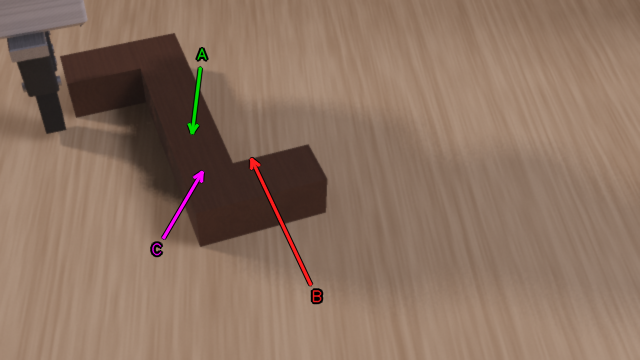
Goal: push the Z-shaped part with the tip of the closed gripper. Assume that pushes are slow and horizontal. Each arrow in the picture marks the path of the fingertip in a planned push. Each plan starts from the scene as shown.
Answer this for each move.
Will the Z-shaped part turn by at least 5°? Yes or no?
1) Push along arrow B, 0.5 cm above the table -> Yes
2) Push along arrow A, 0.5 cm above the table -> Yes
